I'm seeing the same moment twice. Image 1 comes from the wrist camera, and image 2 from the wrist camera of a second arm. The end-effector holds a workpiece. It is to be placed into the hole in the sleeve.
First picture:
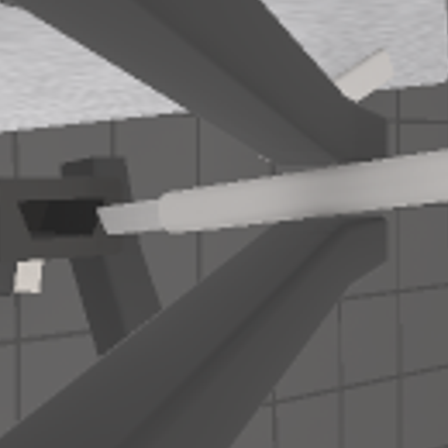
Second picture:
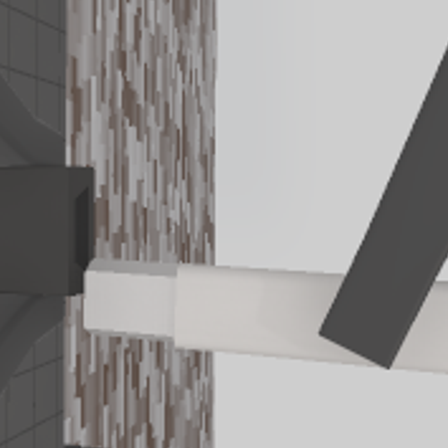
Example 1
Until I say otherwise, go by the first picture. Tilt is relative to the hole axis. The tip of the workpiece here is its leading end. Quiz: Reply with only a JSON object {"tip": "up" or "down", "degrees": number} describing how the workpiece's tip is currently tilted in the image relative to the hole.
{"tip": "down", "degrees": 7}
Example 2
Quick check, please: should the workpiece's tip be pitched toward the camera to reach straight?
No
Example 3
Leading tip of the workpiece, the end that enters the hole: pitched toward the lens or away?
Toward the lens
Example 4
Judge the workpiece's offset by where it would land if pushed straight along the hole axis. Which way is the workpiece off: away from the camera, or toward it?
away
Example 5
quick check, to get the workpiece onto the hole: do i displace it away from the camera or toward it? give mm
toward the camera, 12.3 mm
